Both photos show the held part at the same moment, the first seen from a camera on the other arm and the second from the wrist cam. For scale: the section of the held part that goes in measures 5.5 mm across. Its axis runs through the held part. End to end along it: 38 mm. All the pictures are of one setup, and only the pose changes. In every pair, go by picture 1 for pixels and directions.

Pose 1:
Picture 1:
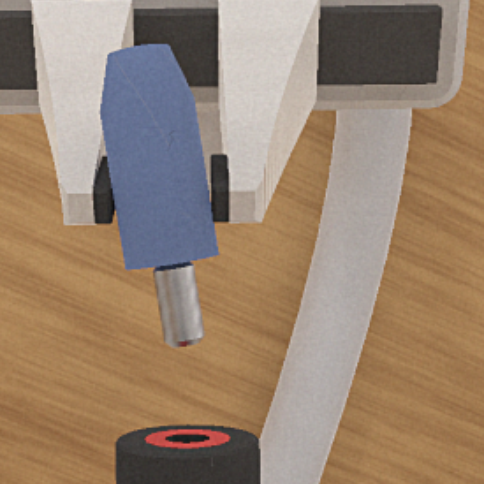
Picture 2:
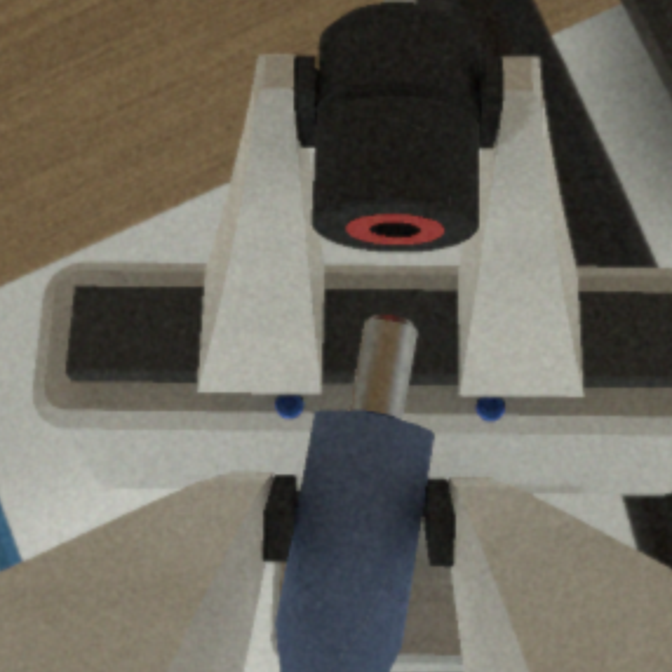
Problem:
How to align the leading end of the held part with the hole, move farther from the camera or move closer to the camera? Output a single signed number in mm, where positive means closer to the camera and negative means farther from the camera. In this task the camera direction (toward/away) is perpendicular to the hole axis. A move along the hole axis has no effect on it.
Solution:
5.1

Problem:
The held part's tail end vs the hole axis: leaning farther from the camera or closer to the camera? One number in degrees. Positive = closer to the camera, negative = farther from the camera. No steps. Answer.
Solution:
0

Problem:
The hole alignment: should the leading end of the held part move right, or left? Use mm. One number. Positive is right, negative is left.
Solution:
0.1
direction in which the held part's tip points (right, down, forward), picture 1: [0.16, 0.98, 0.08]

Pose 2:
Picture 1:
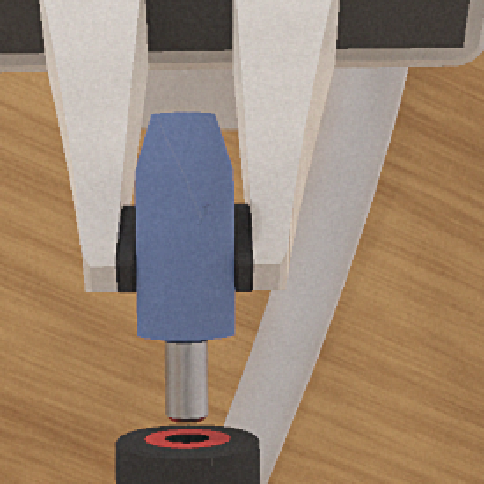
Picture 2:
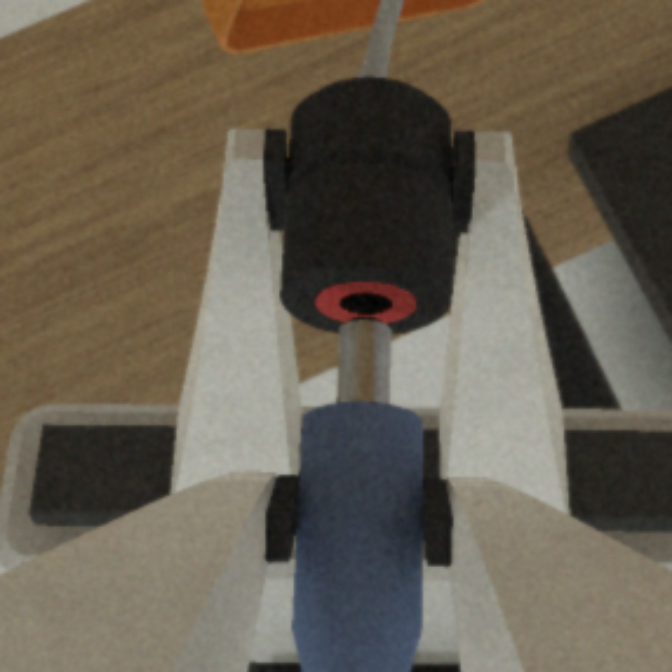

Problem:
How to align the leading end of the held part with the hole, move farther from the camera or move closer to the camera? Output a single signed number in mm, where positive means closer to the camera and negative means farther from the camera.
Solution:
0.0

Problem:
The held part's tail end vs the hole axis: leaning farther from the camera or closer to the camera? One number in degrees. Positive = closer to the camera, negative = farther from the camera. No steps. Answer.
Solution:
0

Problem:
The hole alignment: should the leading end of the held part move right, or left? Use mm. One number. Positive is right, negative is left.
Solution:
0.0
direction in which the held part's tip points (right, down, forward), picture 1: [0.01, 1.00, 0.07]
